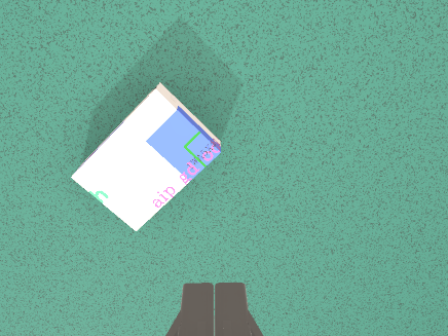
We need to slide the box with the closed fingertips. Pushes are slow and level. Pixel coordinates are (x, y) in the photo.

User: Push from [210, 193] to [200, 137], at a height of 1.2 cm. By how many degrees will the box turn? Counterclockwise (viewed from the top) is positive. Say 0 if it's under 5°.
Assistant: 27
